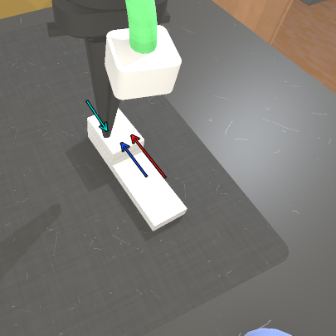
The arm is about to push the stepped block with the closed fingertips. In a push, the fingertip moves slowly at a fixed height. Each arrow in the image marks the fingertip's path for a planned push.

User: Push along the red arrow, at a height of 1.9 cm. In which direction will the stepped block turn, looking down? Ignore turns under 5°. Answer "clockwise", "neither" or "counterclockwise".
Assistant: counterclockwise
